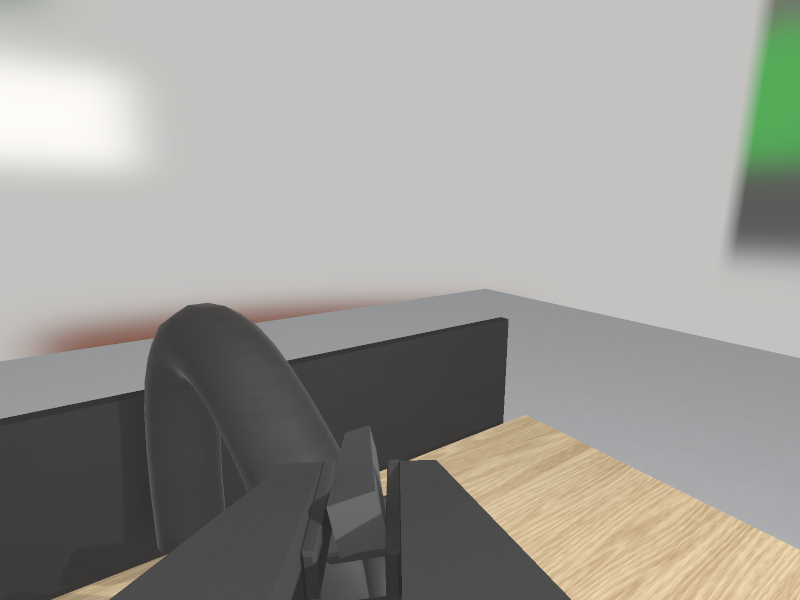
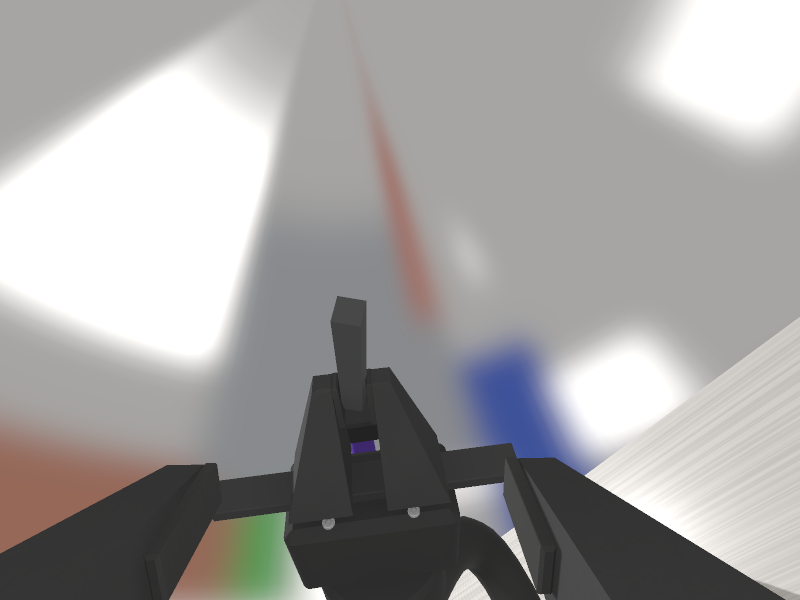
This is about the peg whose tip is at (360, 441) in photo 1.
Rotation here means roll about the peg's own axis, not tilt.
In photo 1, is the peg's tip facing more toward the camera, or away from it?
Away
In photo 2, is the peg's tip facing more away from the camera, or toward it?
Toward
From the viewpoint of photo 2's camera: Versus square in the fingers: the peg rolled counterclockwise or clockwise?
Clockwise
